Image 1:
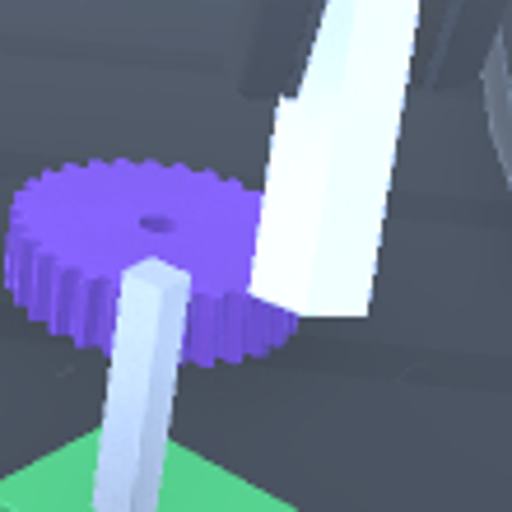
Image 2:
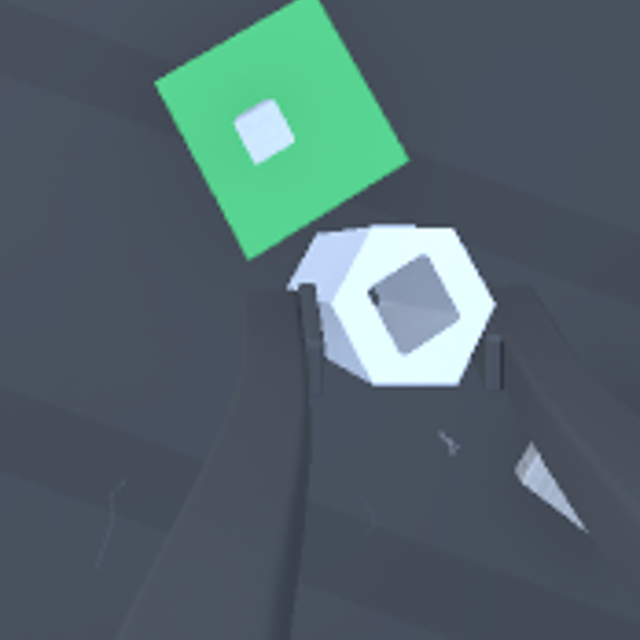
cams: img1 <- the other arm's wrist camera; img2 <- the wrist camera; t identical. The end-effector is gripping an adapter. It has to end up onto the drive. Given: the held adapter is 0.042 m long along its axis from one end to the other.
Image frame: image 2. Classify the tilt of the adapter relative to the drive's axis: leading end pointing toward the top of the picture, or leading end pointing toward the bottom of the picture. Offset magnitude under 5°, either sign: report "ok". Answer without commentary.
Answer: Down
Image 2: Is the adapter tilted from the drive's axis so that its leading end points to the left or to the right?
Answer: Left
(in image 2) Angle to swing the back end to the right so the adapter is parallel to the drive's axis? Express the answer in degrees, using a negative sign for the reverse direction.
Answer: -3.7
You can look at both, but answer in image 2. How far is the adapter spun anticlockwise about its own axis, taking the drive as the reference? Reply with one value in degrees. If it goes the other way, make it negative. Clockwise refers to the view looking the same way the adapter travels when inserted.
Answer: -1.2
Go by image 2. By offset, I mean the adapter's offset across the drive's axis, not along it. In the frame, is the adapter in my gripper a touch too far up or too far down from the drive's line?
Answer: down
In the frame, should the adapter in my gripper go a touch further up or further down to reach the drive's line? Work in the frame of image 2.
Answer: up
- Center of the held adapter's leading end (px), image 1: [309, 295]
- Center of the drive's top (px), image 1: [157, 273]
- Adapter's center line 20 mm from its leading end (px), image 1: [335, 137]
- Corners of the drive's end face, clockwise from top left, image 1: [122, 271], [152, 256], [192, 275], [162, 290]
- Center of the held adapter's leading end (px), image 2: [346, 291]
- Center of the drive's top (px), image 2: [264, 132]
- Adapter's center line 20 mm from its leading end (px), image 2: [373, 296]
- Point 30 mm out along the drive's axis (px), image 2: [270, 140]
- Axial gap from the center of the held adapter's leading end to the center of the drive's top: 7.1 mm
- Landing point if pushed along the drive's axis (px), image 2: [341, 282]
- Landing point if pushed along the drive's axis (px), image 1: [300, 346]
